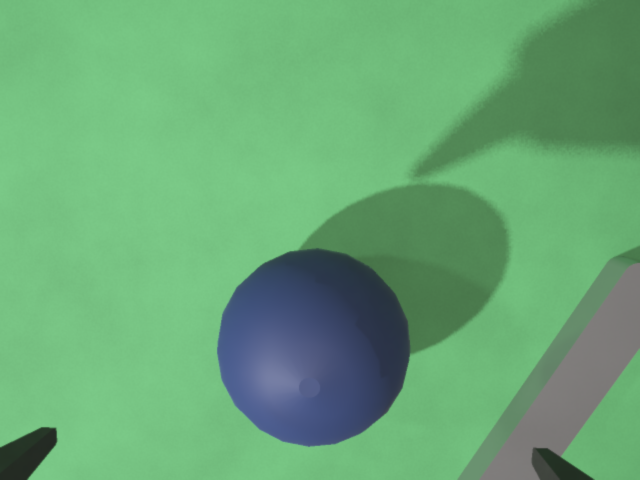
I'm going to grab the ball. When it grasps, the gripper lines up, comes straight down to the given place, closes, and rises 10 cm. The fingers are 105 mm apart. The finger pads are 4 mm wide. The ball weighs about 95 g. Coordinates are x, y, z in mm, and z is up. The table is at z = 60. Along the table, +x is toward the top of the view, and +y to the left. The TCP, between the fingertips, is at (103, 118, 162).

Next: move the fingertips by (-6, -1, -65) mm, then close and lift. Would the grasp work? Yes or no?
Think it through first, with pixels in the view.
Open fingertips: (159, 348) and (460, 360)
Their height above the table: 37 mm
Way in: clear.
The fingers overlap it by 30 mm from their tips.
Width at the pads: 66 mm
Once gripped, the pads press on it about 15° from head-on.
Weight: about 95 g
Center of mass: (314, 343), 3 mm horizontally from the middle of where it's gripped
The pads can hold that.
Answer: Yes
